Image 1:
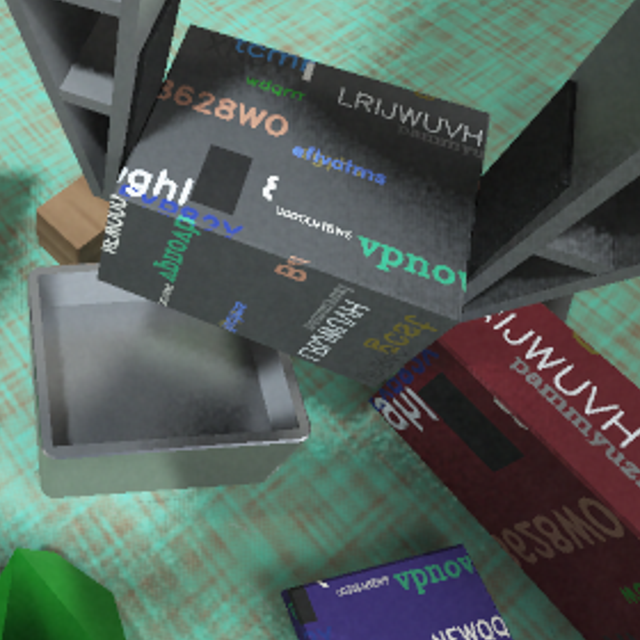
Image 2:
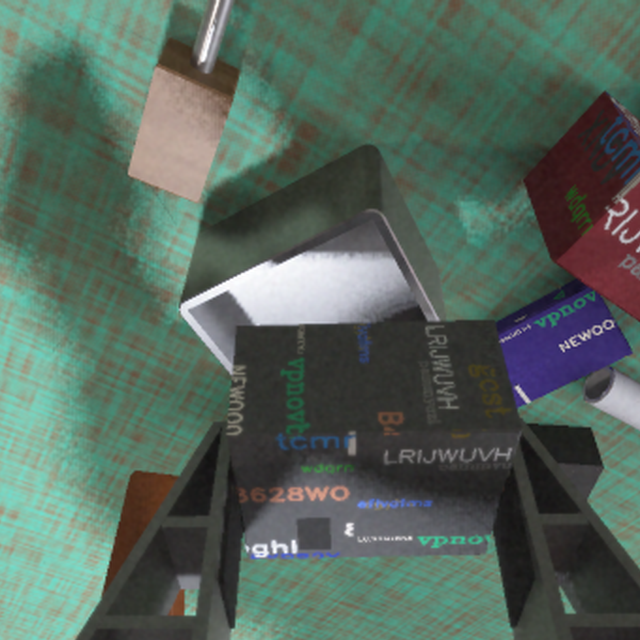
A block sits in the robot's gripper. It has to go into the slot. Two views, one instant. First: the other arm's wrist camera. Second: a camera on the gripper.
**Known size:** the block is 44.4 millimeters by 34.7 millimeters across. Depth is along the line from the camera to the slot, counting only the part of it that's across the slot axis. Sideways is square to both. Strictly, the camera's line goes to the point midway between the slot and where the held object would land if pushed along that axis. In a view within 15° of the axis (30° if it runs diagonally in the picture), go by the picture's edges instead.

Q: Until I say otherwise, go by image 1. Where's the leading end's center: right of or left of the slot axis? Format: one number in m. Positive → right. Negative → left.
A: 0.0094
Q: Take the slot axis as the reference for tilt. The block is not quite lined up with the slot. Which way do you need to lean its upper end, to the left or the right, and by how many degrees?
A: To the left, 2°
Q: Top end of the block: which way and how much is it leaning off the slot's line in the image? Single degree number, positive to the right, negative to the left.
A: 2°
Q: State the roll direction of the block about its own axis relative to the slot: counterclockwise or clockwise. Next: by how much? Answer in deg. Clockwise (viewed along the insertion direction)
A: 28° clockwise
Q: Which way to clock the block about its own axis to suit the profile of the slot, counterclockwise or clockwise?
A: Counterclockwise
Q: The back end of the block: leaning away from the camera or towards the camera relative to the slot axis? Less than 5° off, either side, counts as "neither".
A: neither
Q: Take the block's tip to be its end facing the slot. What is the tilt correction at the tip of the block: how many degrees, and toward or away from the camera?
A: 3° toward the camera
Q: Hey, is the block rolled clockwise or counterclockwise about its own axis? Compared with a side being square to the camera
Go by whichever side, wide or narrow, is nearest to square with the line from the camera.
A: Counterclockwise
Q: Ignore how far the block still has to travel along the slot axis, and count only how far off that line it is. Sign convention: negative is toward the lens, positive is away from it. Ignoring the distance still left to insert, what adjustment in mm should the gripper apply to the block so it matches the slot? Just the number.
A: -9.3
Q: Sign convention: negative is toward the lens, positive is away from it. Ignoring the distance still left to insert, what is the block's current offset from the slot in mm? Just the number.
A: 9.3
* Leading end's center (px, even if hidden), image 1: (257, 243)
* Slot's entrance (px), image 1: (159, 346)
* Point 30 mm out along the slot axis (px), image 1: (184, 271)
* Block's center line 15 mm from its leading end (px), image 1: (284, 195)
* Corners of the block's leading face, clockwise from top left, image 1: (165, 129), (406, 210), (370, 385), (99, 279)
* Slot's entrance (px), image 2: (316, 328)
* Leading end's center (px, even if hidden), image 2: (362, 392)
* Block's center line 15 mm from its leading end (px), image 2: (366, 452)
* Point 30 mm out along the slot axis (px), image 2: (312, 419)
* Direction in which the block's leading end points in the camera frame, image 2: [0.00, -0.77, 0.64]
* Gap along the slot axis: 0.0318 m
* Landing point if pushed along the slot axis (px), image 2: (359, 295)
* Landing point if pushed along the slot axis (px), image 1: (218, 327)
